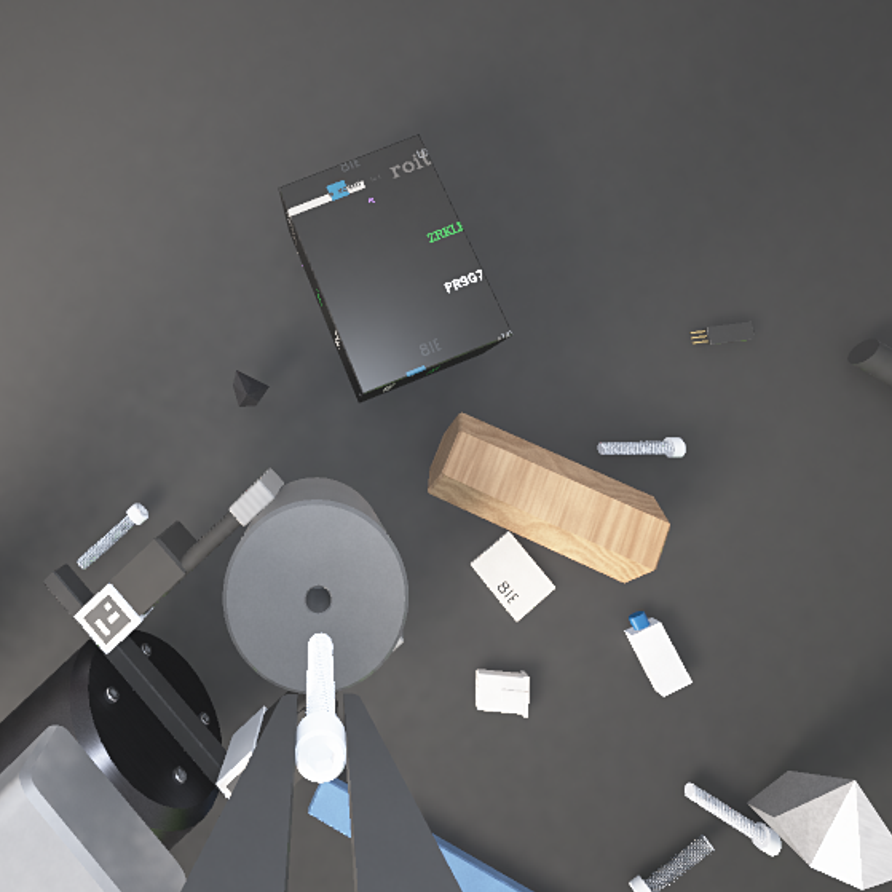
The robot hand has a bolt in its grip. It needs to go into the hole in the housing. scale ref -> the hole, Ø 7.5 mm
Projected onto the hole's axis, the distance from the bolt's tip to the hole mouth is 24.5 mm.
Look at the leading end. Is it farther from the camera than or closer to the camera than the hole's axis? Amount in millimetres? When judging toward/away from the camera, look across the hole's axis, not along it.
farther, 2.3 mm
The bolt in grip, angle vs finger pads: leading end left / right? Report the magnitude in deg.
0°
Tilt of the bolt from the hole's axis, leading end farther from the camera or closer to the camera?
closer
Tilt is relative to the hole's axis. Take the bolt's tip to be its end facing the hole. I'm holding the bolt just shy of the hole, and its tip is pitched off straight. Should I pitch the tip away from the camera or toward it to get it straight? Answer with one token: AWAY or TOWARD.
AWAY
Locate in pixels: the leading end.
(320, 644)
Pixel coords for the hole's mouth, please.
(318, 600)
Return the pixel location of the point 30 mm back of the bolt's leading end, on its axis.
(320, 729)
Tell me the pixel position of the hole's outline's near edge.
(317, 587)
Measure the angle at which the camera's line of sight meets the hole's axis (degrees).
18°
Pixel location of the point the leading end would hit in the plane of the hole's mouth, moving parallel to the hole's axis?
(319, 608)
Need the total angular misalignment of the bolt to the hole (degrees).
6°
